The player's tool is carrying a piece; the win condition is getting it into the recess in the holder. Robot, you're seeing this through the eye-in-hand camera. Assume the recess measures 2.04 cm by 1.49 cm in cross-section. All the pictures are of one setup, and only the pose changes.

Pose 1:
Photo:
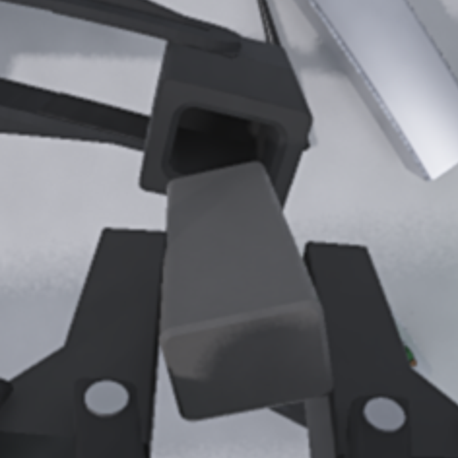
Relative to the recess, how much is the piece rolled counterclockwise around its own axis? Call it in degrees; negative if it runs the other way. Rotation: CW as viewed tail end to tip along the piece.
27
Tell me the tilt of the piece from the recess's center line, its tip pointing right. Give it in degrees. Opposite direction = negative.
-2
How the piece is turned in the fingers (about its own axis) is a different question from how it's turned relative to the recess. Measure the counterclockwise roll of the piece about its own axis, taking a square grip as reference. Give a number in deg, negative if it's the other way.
17
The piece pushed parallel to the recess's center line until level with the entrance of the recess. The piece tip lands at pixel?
(219, 173)
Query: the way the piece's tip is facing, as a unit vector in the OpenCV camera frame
[0.07, -0.46, 0.88]

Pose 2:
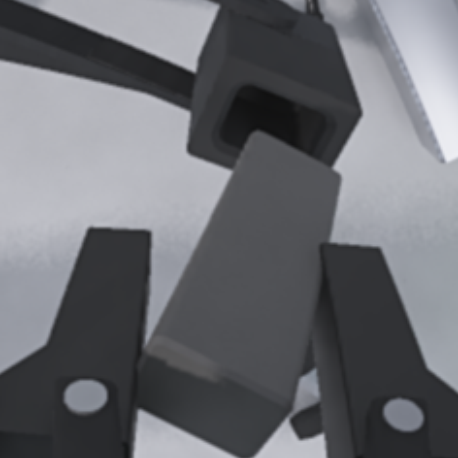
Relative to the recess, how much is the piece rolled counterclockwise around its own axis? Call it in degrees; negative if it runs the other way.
-1
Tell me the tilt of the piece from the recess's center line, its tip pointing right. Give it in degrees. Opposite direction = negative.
11
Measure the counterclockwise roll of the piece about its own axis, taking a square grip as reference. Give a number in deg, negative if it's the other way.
-19
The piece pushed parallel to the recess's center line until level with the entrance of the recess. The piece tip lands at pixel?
(280, 126)
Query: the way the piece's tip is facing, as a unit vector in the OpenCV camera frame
[0.33, -0.60, 0.72]

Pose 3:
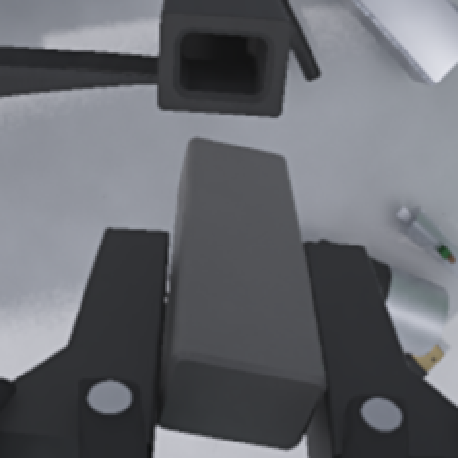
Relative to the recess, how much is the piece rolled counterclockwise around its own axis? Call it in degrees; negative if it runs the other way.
-8
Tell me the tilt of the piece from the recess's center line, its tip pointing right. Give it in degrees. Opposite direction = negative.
1
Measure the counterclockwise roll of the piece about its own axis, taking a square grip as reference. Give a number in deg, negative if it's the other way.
-8
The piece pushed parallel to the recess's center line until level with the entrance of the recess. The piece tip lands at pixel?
(223, 90)
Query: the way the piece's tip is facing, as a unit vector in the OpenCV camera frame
[0.10, -0.62, 0.78]

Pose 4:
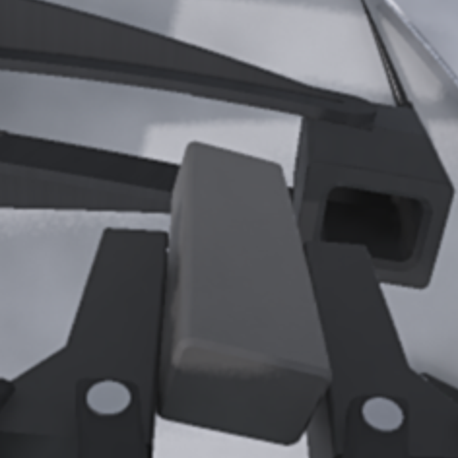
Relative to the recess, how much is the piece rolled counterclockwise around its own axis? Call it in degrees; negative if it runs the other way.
-10
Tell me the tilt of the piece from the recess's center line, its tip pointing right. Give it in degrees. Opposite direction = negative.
-7
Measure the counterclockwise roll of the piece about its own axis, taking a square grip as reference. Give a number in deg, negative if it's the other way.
-12
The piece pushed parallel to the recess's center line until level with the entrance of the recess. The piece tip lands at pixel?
(232, 159)
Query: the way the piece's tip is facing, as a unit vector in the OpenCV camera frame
[0.09, -0.58, 0.81]

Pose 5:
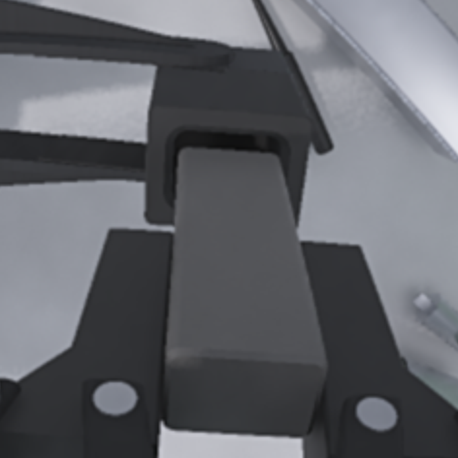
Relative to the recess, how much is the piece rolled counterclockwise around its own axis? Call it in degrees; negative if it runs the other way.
0
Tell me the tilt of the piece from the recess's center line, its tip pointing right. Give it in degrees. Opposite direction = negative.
0
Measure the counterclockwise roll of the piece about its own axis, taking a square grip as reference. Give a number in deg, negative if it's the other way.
0
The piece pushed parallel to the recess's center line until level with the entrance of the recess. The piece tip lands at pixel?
(226, 172)
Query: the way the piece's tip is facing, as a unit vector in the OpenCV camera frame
[0.09, -0.58, 0.81]

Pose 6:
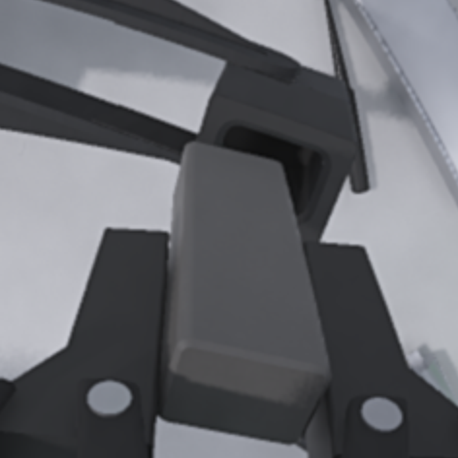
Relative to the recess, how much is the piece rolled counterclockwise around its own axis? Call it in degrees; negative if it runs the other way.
2
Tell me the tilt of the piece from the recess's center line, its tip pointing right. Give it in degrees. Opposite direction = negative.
-8
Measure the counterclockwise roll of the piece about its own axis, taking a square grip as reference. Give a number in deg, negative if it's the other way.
-10
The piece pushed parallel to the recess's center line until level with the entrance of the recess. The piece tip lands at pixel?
(233, 160)
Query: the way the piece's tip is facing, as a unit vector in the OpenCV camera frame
[0.09, -0.58, 0.81]

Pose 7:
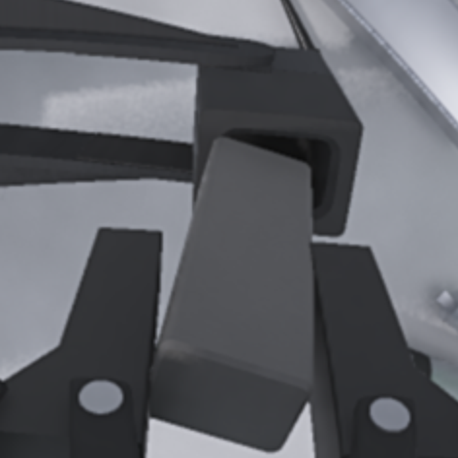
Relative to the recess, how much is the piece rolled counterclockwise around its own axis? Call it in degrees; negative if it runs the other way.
-12
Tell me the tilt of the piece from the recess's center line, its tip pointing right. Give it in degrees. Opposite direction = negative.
7
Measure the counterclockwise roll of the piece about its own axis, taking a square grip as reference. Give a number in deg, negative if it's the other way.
-12
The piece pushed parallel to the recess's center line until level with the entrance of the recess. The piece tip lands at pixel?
(253, 170)
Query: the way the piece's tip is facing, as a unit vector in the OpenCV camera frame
[0.20, -0.60, 0.77]
